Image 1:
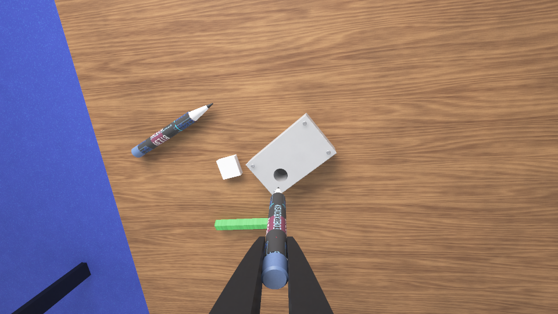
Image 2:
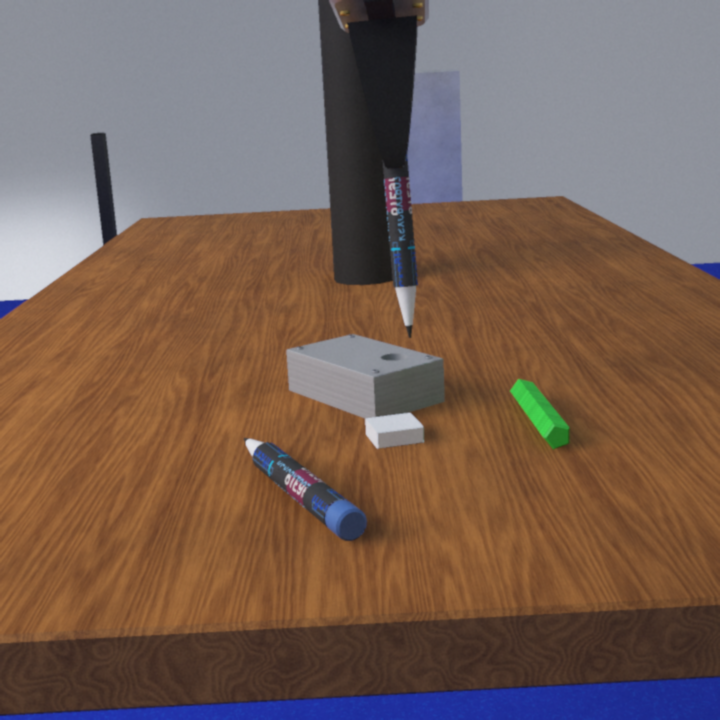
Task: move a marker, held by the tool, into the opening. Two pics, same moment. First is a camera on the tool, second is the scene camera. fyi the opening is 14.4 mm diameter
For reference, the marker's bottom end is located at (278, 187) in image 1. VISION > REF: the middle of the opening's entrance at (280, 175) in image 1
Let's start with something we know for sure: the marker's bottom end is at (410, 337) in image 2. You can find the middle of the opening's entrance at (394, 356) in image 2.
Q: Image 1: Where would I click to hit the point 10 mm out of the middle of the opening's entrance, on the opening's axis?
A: (279, 179)
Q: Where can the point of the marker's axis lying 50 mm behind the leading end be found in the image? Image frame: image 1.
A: (277, 212)
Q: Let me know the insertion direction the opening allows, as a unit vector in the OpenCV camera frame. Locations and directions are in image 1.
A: [0.14, -0.27, 0.95]
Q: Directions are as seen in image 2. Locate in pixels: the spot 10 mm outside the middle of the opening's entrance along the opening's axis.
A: (393, 338)
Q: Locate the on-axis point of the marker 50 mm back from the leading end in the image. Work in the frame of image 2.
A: (402, 242)
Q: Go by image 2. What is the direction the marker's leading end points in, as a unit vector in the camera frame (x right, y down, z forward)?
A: [0.09, 0.99, 0.13]
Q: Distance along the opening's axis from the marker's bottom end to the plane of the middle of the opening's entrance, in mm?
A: 10.3 mm
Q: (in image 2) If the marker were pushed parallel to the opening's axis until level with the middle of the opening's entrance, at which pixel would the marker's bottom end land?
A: (410, 356)
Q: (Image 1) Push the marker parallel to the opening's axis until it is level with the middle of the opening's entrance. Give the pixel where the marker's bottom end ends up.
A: (279, 183)
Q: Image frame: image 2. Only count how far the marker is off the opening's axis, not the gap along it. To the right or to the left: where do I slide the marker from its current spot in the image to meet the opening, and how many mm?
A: To the left, 8.8 mm
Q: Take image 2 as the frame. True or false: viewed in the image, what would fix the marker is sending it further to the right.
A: False
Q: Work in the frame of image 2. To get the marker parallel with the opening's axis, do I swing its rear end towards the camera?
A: Yes
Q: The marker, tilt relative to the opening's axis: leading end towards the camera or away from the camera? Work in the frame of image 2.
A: Towards
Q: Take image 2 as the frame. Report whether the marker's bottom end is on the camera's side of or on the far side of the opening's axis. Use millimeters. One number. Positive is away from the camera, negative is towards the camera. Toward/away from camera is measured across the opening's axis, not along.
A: -0.9
